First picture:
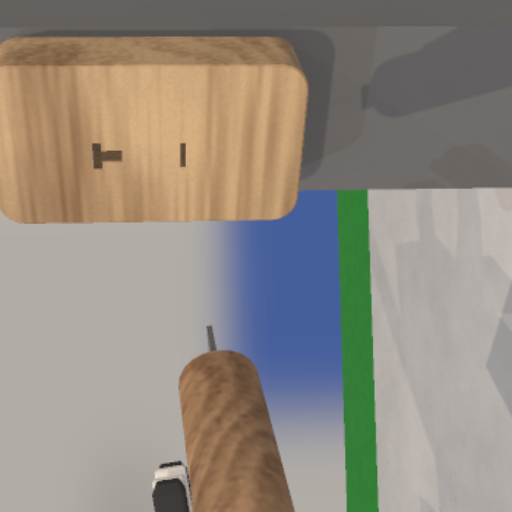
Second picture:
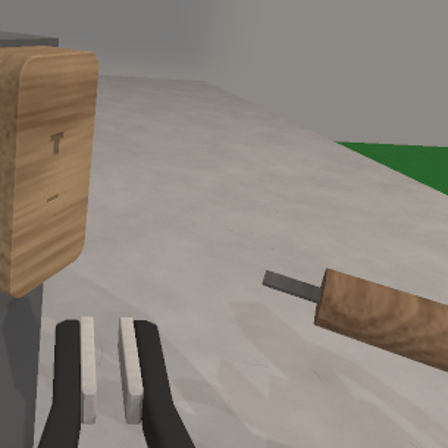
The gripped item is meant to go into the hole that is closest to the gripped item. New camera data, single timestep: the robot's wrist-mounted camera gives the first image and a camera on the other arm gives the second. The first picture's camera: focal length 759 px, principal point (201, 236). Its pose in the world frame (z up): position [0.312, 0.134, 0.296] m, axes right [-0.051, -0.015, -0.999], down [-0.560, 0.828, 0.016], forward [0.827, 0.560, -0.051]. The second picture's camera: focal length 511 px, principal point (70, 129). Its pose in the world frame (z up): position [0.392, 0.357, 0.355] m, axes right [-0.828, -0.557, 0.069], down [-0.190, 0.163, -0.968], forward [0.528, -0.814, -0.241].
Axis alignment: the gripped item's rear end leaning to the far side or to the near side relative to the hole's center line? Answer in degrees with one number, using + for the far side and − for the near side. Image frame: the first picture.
-6
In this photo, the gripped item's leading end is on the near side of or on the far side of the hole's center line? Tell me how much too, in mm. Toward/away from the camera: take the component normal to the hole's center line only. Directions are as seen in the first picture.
Far side, 0.4 mm
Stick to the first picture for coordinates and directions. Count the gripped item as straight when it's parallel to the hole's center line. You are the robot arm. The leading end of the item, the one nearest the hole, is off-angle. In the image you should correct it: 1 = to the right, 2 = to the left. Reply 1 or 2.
1
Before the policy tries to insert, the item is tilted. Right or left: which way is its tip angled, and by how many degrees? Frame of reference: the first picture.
Left, 3 degrees
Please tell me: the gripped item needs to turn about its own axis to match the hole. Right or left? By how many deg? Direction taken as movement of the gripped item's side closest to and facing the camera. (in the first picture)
Right, 5°
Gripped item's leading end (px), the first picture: (210, 339)
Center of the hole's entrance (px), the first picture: (183, 155)
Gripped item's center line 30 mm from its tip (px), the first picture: (233, 462)
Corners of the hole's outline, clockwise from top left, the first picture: (180, 143), (185, 143), (185, 167), (180, 167)
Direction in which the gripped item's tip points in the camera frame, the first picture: [-0.10, -0.47, 0.88]
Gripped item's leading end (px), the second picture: (264, 277)
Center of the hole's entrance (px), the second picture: (53, 198)
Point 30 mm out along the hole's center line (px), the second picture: (132, 224)
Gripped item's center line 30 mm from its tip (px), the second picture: (394, 320)
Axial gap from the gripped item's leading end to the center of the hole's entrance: 69.3 mm
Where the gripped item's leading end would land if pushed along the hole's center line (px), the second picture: (52, 206)
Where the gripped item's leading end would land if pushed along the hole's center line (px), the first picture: (193, 156)
